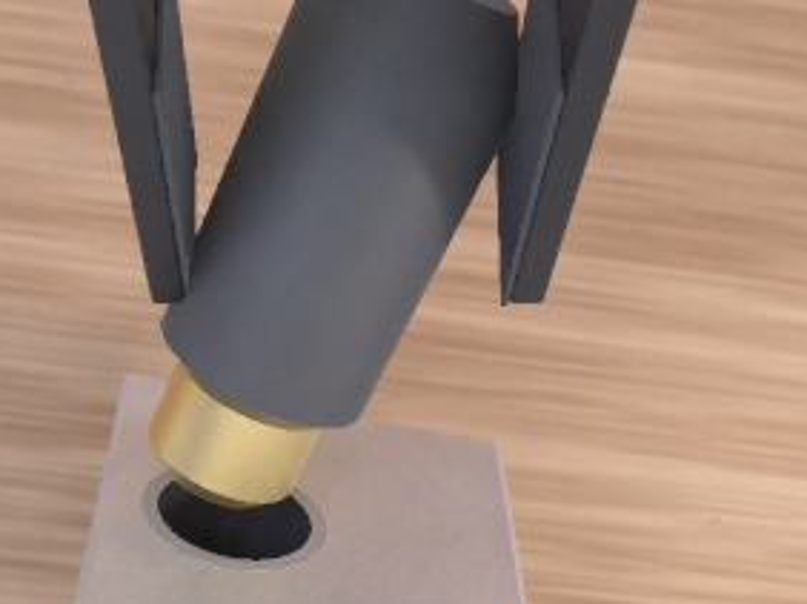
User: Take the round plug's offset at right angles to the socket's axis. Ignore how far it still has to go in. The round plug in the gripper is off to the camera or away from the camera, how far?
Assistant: Away from the camera, 2 mm.
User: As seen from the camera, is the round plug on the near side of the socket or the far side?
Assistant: far
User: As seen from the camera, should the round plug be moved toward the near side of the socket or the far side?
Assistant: near
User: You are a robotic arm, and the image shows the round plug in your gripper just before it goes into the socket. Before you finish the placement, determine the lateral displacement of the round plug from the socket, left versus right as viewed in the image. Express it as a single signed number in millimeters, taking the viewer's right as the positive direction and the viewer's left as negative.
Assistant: -3 mm
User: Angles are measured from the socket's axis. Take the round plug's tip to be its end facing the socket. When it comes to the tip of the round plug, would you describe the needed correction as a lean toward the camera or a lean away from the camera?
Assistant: Away
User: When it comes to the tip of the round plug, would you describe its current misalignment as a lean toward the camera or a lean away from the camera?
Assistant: Toward
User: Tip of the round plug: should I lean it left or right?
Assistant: Right.
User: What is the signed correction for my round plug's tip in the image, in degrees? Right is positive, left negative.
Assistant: 12.4°
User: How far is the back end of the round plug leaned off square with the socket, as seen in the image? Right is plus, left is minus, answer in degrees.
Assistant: 12.4°
